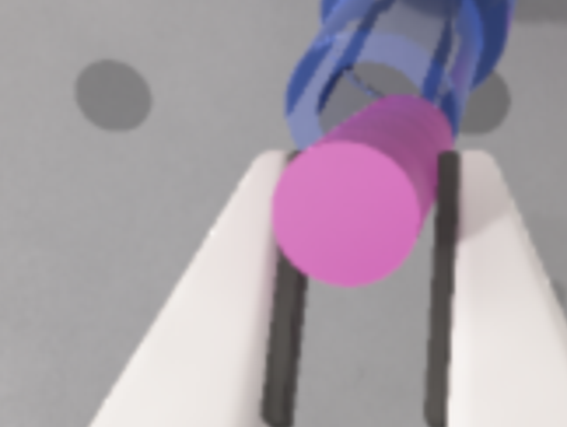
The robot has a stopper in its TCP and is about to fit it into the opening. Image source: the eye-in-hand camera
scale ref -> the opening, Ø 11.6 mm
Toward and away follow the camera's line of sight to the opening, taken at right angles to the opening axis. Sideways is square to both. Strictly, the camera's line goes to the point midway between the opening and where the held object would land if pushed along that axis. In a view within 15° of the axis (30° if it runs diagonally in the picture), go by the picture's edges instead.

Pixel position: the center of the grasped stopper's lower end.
[403, 142]

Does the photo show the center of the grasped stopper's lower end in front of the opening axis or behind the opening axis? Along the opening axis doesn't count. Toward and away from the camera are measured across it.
in front

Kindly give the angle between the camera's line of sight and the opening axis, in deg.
23°

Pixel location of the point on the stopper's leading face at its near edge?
[422, 98]

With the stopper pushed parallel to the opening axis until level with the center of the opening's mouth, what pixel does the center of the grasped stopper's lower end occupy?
[414, 112]

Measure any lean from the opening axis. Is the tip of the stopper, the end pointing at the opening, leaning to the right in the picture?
Yes

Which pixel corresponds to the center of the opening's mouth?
[371, 113]

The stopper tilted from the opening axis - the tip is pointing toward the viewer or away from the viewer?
away

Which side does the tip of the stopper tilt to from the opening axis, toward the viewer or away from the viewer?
away

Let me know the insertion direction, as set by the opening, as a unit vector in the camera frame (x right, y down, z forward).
[0.01, -0.36, 0.93]

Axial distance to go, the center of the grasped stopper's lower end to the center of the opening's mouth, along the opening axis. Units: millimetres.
8.2 mm
